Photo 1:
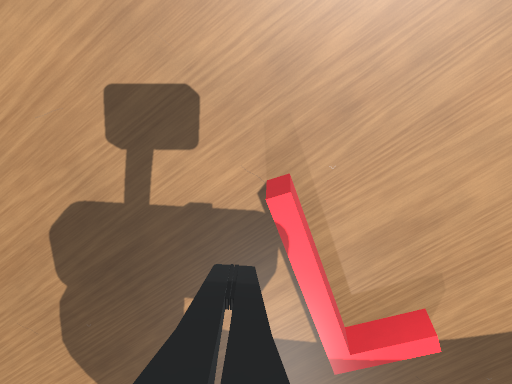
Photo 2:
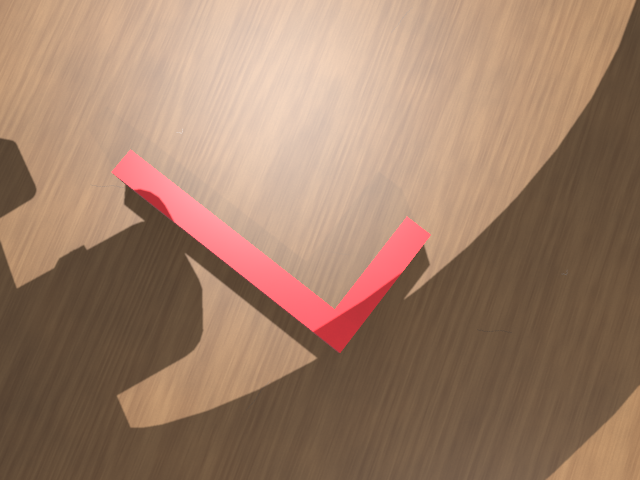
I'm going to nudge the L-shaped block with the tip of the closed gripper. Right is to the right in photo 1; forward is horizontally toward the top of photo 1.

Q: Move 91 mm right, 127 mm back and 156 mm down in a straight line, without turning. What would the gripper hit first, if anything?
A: The table
